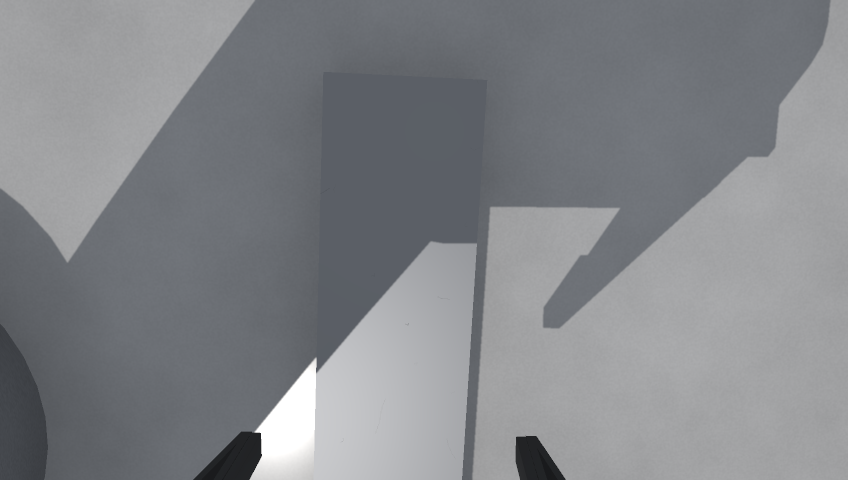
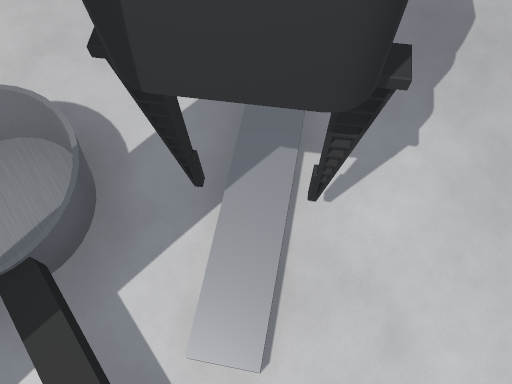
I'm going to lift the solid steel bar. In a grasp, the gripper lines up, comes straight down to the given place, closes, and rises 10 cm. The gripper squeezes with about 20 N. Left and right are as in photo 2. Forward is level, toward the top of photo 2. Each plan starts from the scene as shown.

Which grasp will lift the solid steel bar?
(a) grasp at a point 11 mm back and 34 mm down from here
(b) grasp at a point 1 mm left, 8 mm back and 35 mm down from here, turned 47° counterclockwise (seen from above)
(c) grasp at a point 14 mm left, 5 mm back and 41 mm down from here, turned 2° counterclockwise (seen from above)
(a)
